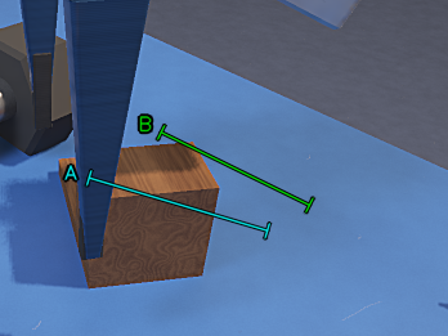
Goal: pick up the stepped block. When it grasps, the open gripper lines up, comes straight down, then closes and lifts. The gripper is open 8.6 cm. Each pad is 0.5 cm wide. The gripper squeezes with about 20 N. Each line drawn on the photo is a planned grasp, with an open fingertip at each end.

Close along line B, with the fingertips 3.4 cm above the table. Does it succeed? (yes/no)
no
